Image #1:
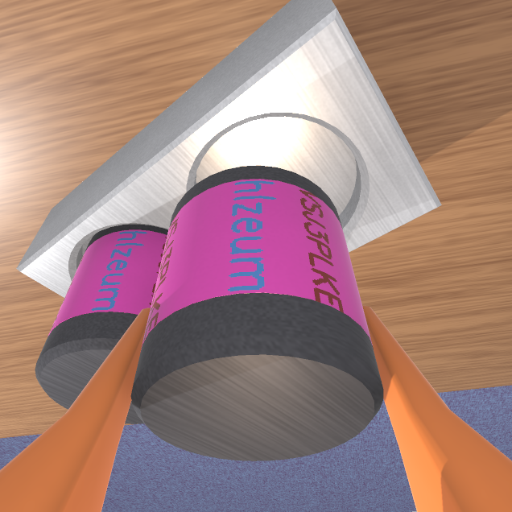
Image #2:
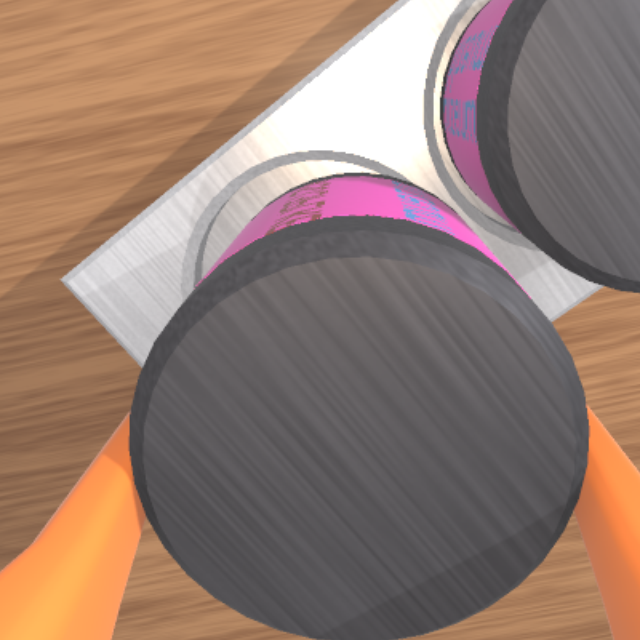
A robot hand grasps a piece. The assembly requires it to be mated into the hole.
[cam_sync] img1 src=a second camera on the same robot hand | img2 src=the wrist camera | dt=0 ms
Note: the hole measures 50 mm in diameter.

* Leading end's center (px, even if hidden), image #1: (255,236)
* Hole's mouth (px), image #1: (277,201)
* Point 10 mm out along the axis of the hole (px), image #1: (278,222)
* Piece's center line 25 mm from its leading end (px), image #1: (256,306)
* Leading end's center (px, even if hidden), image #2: (357,308)
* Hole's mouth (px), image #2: (322,293)
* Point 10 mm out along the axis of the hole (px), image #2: (319,309)
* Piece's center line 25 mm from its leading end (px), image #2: (358,363)
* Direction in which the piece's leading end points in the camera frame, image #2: [0.00, -0.29, 0.96]
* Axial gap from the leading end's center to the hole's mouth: 1.42 cm
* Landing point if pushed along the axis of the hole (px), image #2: (357,285)
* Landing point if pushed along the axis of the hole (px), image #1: (255,206)
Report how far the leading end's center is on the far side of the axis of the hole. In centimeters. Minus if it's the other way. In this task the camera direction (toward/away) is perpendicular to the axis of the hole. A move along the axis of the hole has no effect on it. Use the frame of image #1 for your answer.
0.13
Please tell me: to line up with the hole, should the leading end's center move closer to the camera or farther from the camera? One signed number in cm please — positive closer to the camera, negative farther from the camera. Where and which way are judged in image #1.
0.13
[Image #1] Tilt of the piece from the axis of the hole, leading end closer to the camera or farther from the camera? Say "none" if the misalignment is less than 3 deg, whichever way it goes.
none
